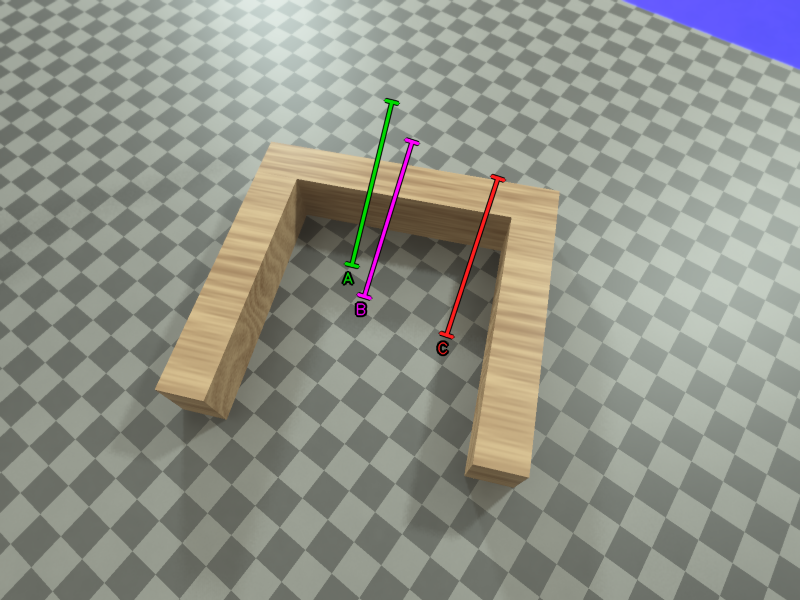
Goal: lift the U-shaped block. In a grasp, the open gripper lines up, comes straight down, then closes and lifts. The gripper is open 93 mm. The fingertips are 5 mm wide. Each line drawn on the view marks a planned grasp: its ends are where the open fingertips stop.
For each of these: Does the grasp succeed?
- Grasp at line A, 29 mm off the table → No
